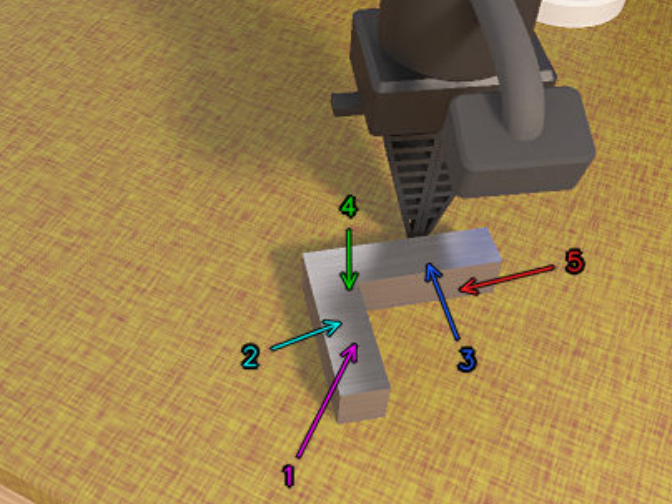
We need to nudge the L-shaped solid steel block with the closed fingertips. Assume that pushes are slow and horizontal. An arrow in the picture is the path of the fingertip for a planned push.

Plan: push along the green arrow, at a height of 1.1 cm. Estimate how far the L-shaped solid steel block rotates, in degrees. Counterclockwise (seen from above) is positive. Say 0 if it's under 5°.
7
